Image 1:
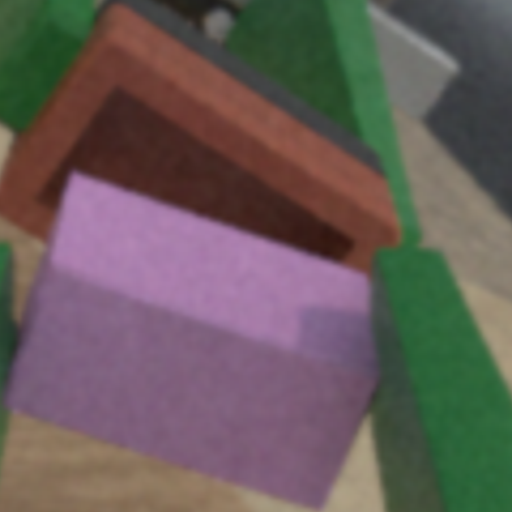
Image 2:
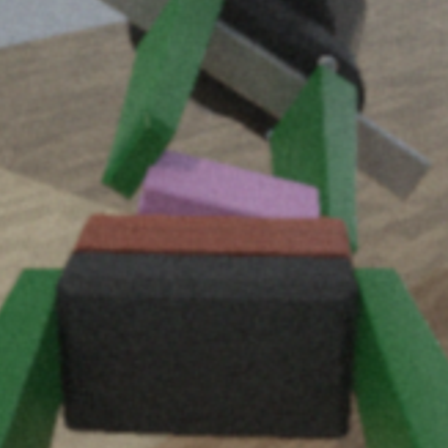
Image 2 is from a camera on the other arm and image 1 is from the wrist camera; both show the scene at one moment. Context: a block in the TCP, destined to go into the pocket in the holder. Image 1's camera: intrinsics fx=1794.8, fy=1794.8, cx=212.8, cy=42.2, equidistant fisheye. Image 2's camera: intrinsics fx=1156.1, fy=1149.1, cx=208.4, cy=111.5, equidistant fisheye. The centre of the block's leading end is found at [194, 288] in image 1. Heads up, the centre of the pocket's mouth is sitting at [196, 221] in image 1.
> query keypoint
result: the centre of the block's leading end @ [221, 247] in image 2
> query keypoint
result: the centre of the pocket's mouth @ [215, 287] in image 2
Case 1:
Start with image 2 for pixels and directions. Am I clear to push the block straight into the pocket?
Not yet. Twist the block 14.2° clockwise, as seen from its back end. Then guide it straight in.
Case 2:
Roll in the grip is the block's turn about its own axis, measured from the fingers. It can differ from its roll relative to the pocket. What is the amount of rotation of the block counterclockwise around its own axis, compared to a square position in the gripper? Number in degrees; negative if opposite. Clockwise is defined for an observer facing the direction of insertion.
-19.3
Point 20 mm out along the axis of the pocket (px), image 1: [194, 306]
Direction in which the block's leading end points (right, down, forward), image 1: [0.00, -0.26, 0.97]
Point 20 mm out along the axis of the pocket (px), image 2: [222, 237]
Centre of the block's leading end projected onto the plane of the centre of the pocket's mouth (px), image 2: [215, 288]
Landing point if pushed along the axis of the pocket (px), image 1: [196, 222]
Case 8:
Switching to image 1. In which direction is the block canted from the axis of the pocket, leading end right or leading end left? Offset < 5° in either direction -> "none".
none
